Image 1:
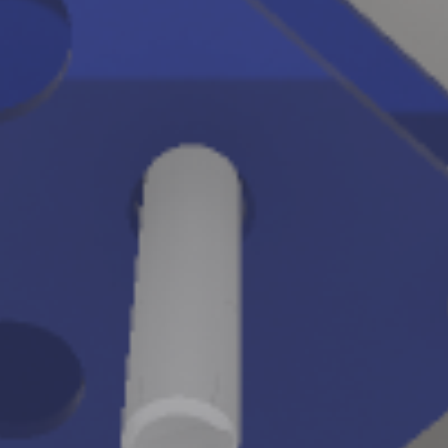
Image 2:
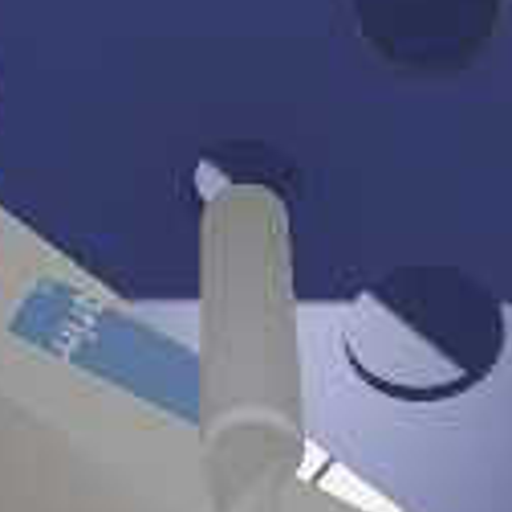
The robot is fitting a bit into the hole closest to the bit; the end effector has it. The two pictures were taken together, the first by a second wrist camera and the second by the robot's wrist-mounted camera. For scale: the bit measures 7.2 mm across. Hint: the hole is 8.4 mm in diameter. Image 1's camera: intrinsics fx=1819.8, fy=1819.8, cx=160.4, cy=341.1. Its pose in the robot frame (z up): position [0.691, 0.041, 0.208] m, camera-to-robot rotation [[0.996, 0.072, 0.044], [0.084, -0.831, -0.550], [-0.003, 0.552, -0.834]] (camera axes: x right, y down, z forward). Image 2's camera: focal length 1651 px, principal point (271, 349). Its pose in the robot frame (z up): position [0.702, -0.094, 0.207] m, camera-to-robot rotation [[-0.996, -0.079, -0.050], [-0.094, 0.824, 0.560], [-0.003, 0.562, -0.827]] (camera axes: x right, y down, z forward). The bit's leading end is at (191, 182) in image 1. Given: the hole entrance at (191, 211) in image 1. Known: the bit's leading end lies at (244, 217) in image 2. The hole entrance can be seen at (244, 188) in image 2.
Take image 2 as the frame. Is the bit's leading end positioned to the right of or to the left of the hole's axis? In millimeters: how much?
0 mm
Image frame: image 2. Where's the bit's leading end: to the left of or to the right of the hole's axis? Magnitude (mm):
0 mm
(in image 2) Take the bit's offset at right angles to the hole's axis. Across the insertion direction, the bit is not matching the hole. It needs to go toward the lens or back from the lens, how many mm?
Toward the lens, 3 mm.
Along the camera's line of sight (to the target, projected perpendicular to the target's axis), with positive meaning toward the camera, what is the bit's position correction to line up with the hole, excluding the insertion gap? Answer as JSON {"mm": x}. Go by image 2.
{"mm": 3}
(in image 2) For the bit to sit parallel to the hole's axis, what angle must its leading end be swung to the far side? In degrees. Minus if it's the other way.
-1
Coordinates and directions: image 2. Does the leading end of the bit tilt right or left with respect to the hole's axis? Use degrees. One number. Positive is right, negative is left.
-2
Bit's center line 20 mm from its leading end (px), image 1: (185, 330)
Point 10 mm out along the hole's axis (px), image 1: (193, 279)
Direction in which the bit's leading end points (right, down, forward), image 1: [0.04, -0.57, 0.82]
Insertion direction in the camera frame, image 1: [0.00, -0.55, 0.83]
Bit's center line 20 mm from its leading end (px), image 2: (249, 348)
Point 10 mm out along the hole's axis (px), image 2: (242, 250)
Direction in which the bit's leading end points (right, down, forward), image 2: [-0.03, -0.55, 0.84]
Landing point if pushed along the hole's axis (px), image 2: (244, 216)
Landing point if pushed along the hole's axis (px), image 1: (191, 181)
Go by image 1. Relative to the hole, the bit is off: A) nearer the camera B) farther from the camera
A
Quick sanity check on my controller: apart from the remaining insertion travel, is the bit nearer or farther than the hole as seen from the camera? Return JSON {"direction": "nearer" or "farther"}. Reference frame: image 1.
{"direction": "nearer"}
